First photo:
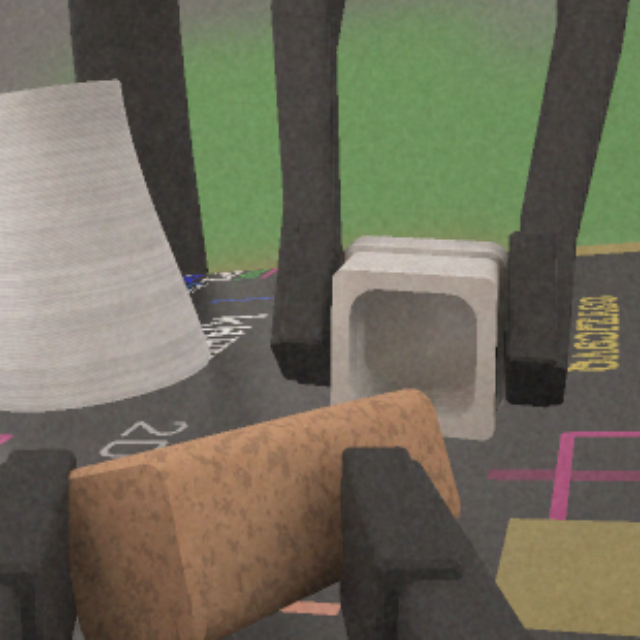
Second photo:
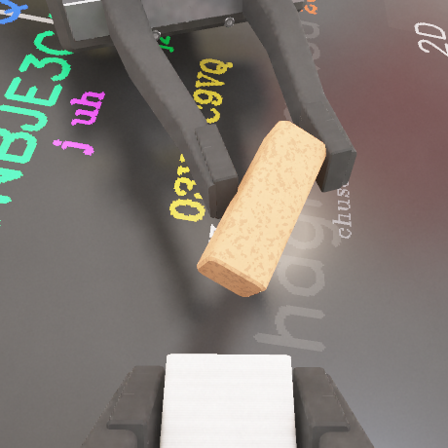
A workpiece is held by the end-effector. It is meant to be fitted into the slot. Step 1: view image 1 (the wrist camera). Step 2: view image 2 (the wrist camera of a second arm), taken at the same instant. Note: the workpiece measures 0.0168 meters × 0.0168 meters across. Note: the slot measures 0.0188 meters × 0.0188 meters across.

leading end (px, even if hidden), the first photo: [392, 462]
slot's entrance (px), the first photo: [411, 353]
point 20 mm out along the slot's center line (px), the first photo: [396, 393]
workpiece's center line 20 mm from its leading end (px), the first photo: [297, 496]
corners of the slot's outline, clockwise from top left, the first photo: [349, 287], [477, 295], [475, 421], [348, 409]
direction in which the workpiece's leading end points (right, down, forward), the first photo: [0.66, 0.06, 0.75]
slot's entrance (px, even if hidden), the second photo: [228, 370]
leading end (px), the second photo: [228, 280]
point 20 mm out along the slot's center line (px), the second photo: [229, 283]
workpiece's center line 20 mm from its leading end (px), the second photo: [259, 216]
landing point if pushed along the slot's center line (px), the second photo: [227, 378]
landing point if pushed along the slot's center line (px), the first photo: [412, 403]

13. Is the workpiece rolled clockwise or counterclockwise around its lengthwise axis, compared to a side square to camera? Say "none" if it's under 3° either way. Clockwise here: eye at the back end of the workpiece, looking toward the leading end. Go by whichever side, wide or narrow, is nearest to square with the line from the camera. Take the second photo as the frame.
counterclockwise

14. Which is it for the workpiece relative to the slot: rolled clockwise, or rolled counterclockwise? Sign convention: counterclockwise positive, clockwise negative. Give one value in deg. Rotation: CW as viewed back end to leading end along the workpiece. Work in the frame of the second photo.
21

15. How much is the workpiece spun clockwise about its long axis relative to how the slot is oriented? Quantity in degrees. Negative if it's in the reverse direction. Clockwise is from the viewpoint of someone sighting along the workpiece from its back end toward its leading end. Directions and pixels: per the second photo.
-21

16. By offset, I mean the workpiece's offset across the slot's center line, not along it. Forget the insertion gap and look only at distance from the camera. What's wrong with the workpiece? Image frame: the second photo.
Too far from the camera.

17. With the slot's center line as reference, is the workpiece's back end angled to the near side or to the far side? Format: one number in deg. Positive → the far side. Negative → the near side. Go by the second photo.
-6

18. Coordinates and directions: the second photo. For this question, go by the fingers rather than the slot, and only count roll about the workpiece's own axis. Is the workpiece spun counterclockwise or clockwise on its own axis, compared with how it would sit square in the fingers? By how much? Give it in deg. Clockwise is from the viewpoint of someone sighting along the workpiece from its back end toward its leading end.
counterclockwise, 16°

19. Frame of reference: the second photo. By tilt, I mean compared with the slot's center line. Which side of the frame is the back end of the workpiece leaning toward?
Right

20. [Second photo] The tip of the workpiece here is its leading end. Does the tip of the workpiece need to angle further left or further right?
Further right
